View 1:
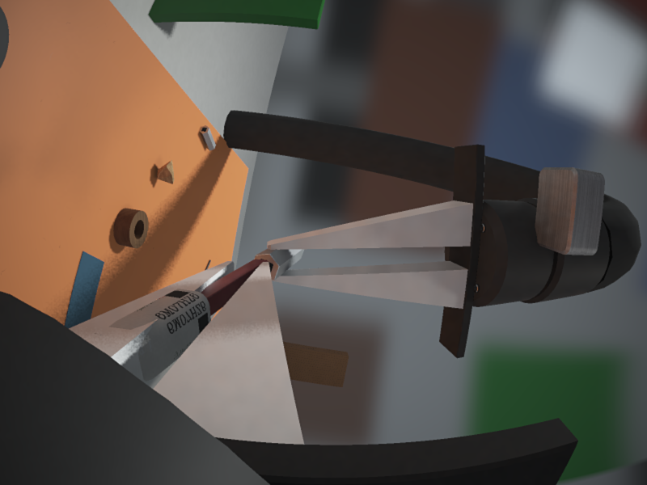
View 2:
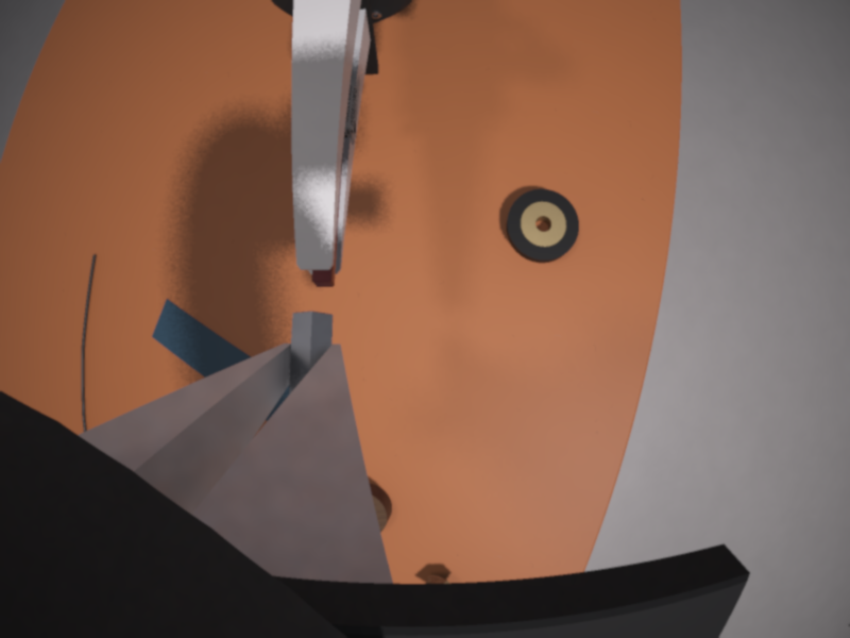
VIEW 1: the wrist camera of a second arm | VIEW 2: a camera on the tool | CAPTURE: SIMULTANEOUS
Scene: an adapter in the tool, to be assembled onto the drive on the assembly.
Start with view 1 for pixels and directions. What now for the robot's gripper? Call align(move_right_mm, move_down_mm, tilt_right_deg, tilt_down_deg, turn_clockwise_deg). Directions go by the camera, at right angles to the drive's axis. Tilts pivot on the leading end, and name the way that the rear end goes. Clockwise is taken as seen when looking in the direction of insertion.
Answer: align(2.2, -3.1, 0, 0, 20)
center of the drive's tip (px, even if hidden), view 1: [261, 266]
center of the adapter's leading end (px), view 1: [265, 267]
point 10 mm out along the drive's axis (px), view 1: [269, 261]
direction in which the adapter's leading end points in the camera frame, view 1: [-0.21, 0.18, -0.96]
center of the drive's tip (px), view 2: [323, 284]
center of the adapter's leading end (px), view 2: [313, 315]
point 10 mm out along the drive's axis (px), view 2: [321, 315]
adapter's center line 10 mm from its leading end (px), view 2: [311, 347]
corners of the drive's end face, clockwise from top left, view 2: [313, 282], [330, 282], [332, 286], [316, 287]
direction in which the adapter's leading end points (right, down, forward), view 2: [0.00, -0.98, 0.20]
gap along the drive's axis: 9.4 mm
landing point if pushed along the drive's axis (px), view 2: [314, 286]
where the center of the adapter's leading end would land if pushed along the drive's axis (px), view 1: [257, 273]
